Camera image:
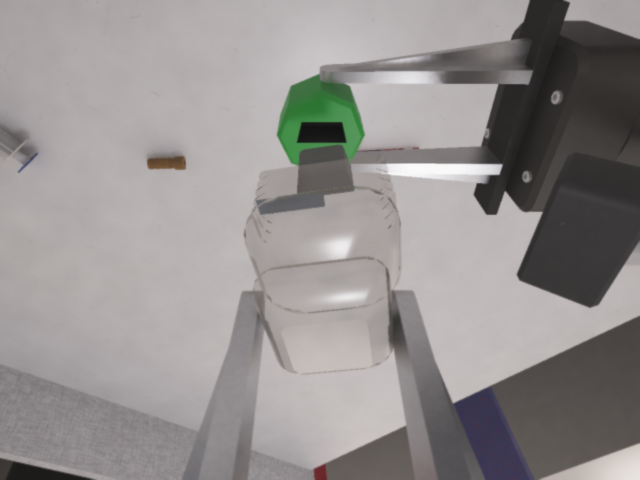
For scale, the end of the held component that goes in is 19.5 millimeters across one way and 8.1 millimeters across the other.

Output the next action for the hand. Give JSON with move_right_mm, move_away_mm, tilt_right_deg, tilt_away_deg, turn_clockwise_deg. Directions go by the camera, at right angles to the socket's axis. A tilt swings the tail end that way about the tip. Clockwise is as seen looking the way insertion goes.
{"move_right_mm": 0.0, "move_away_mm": 0.2, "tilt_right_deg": 0, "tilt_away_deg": -1, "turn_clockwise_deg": 9}
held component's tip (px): [322, 155]
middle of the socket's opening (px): [321, 132]
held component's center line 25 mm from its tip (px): [323, 192]
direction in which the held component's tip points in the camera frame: [-0.01, -0.64, 0.77]
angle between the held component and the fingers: 0°
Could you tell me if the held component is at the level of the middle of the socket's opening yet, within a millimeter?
no
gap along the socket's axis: 20.1 mm
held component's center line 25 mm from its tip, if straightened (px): [323, 192]
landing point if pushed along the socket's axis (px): [321, 132]
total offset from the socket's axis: 0.2 mm
